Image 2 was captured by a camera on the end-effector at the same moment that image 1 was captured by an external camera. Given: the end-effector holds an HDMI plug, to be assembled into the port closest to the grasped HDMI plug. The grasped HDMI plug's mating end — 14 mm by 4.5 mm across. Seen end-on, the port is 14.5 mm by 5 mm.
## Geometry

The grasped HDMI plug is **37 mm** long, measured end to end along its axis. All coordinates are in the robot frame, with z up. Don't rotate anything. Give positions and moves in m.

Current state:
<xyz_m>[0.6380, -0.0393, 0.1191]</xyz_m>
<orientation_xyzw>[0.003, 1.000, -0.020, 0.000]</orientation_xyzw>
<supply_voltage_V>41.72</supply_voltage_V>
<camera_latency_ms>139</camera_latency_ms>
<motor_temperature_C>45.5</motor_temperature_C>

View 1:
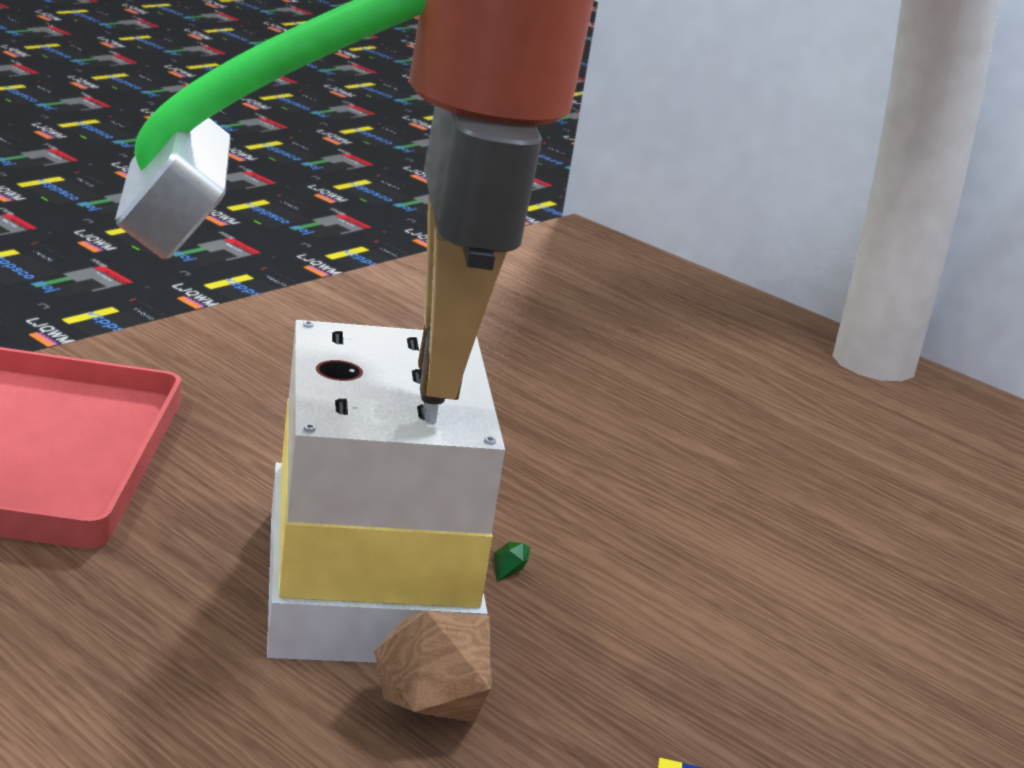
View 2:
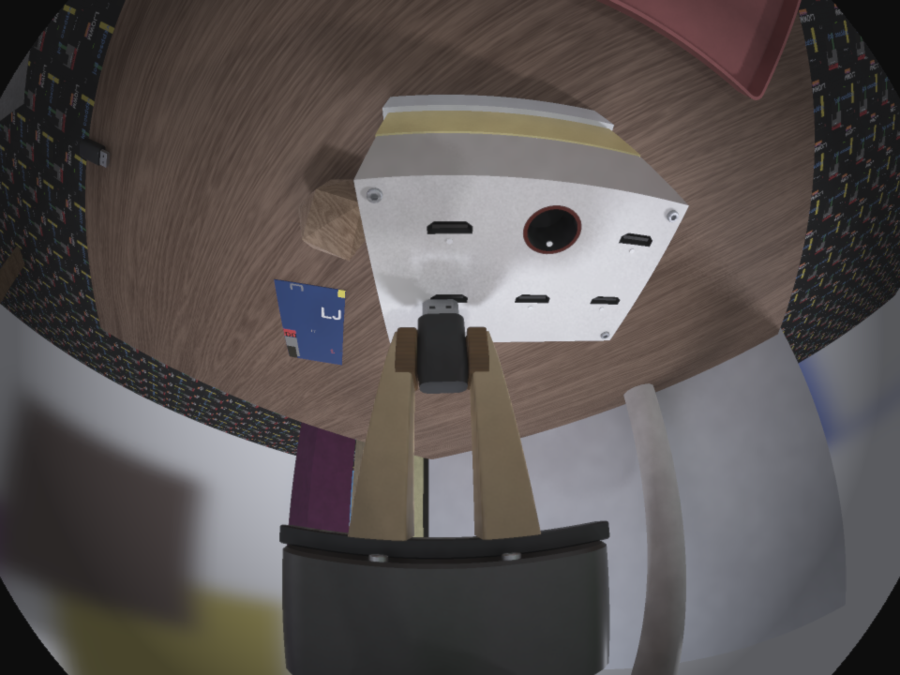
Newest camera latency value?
139 ms
